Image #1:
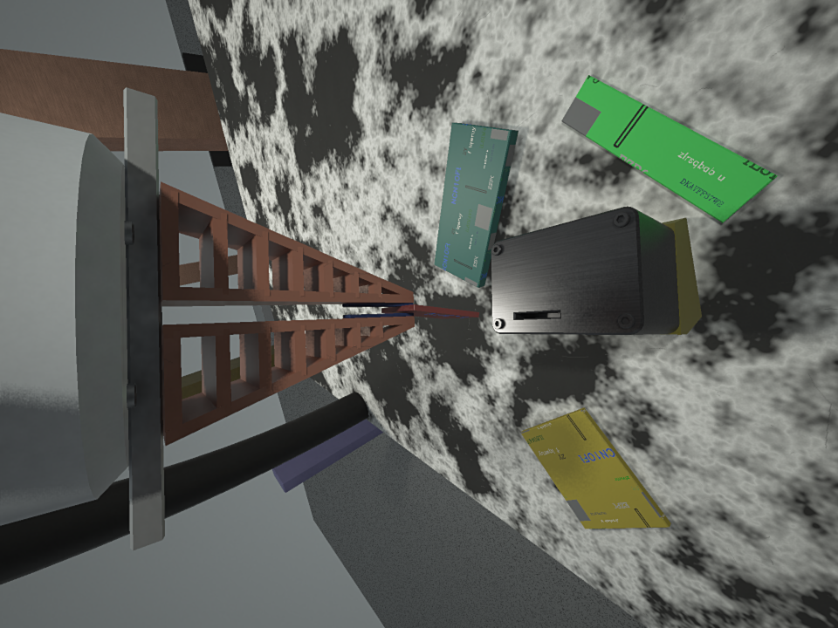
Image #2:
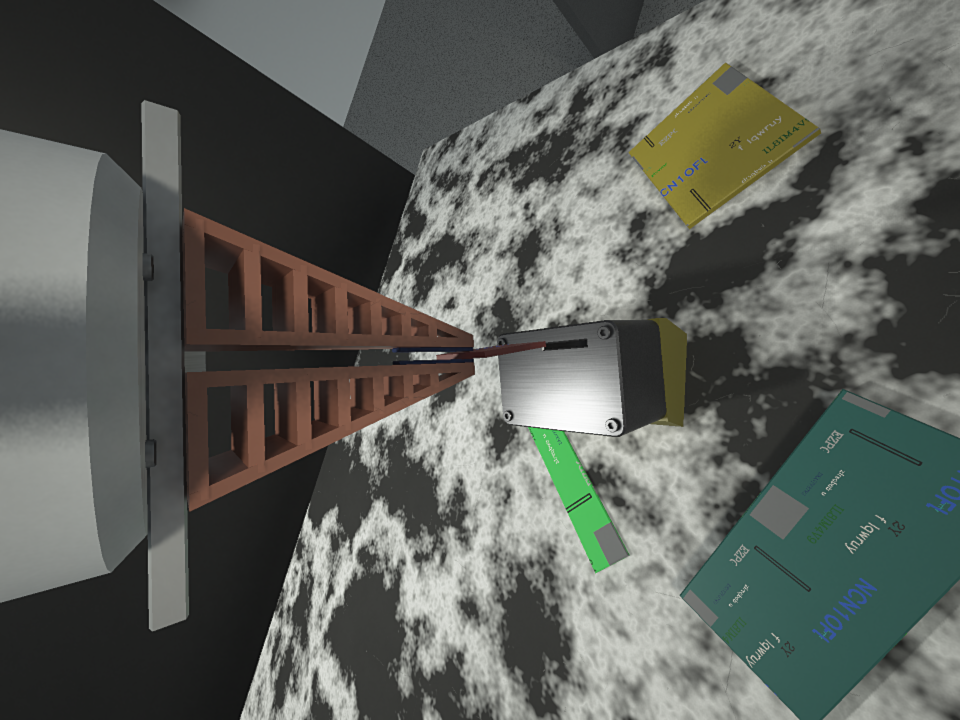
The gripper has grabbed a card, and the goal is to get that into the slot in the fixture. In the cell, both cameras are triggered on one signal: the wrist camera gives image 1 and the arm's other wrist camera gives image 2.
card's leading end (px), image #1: (459, 315)
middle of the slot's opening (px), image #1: (535, 315)
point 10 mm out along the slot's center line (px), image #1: (523, 314)
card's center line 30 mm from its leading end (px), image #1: (400, 309)
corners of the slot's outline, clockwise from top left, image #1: (514, 313), (559, 311), (559, 317), (514, 318)
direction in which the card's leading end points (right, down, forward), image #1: [0.82, 0.09, 0.56]
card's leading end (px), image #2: (520, 346)
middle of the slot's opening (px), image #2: (563, 345)
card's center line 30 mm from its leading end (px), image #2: (463, 355)
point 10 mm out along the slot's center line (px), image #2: (550, 346)
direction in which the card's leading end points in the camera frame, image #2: [0.71, -0.12, 0.70]
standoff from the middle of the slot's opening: 42 mm
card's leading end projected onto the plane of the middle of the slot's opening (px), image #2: (581, 341)
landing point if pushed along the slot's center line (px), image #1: (518, 317)
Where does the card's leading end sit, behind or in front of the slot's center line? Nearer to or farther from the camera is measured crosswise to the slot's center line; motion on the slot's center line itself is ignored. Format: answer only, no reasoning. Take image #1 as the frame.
behind
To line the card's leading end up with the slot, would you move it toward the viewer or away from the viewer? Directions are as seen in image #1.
toward
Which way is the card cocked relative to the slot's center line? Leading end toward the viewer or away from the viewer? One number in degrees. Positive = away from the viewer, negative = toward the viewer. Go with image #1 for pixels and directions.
-3
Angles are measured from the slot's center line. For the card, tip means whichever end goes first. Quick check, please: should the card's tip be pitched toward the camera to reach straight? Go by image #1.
No
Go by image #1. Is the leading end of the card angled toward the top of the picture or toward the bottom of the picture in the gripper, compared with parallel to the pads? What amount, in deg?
down, 6 deg
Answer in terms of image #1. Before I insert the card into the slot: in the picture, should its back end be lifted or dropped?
Dropped
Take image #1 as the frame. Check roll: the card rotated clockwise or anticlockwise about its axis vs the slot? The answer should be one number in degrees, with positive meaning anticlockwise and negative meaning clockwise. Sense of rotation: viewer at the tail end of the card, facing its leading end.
0
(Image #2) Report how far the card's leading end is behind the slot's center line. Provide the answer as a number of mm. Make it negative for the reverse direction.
-10
